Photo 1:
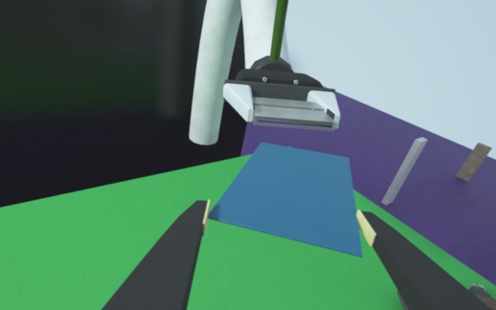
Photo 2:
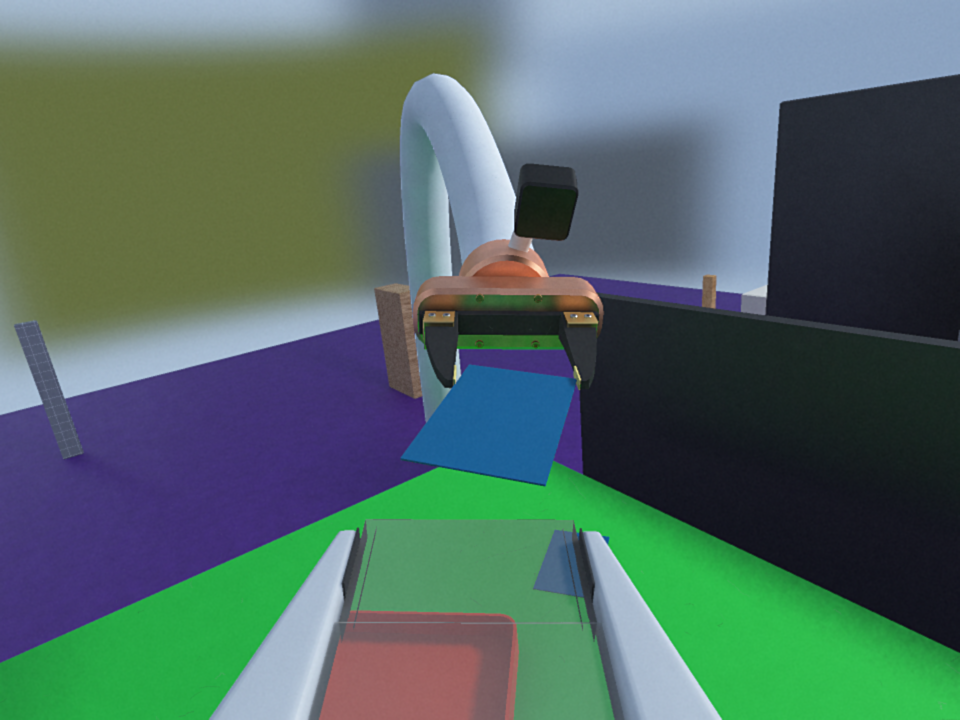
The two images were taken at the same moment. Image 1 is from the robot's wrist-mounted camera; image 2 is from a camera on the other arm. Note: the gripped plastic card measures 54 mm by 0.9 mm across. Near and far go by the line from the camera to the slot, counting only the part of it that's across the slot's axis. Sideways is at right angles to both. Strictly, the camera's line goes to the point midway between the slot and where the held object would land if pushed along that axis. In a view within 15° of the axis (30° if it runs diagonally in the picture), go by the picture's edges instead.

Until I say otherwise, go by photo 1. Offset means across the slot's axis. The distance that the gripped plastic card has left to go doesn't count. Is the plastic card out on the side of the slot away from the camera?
Yes
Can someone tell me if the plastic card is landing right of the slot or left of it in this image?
It's landing left of it.
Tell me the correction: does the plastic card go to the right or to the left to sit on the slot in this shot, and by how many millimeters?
To the right, 3.8 millimeters
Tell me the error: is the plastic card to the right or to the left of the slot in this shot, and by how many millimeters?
To the left, 3.8 millimeters
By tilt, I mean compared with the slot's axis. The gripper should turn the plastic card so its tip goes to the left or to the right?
So the tip goes to the left.
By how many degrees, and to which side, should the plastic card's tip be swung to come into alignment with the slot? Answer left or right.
14 degrees, left
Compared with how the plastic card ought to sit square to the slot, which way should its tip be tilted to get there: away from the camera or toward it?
Toward it
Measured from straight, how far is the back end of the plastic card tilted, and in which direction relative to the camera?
9°, toward the camera
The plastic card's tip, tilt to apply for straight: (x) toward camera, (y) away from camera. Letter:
x
